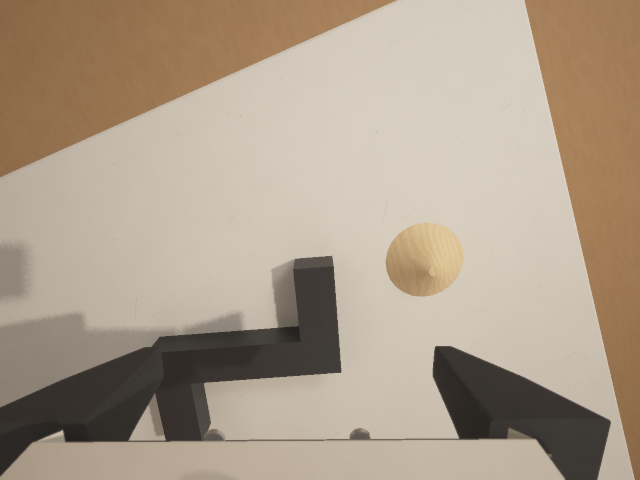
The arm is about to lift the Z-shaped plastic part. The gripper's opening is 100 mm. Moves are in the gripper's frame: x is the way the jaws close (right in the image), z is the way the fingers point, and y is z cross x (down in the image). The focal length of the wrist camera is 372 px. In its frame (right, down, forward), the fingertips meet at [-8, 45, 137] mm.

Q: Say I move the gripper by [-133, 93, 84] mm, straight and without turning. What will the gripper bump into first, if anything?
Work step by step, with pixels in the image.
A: Path of the gripper's tip: [298, 361] to [102, 414]
Height above the table: 133 mm to 48 mm
Nothing is in the way.
Answer: Nothing
